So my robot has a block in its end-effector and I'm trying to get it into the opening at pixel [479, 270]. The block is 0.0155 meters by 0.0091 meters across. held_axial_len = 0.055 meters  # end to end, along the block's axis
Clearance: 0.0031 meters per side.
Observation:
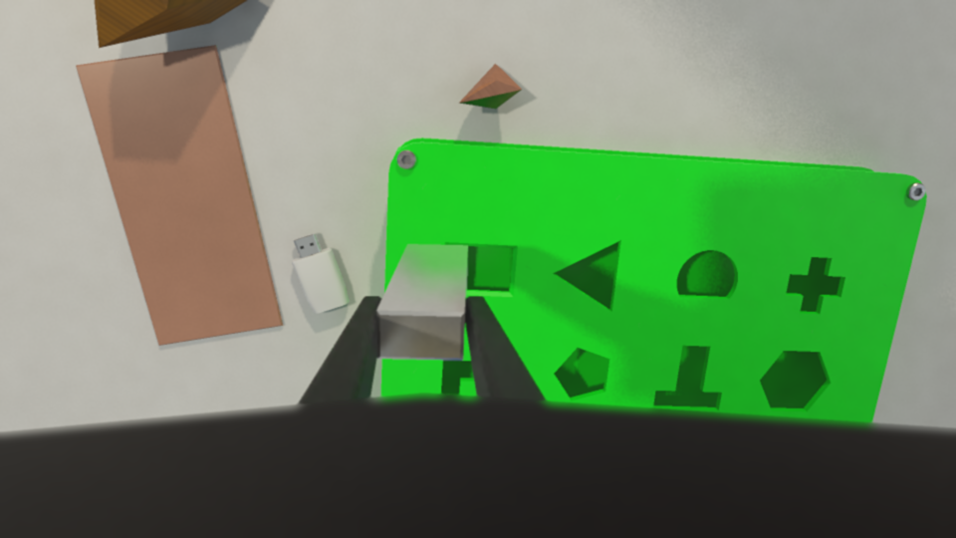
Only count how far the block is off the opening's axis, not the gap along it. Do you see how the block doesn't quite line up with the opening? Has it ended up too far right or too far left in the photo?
It's ended up too far left.

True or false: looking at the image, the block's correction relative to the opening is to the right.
True

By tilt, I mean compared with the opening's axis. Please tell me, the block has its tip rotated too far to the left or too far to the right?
Too far to the right.

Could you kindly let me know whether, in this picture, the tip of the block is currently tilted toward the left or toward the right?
The tip is tilted toward the right.

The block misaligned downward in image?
No

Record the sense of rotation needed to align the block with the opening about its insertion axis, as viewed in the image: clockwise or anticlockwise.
clockwise
